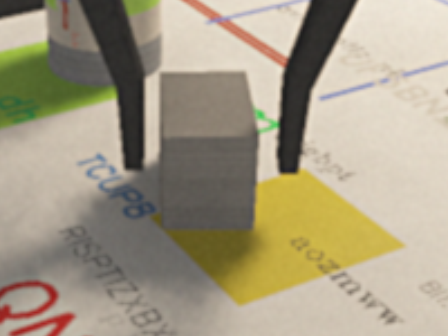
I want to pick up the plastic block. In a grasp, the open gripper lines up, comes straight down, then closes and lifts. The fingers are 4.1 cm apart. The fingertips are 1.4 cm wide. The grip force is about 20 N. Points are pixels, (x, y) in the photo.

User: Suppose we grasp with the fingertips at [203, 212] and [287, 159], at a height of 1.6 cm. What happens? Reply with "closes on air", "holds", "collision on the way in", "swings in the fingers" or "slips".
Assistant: slips
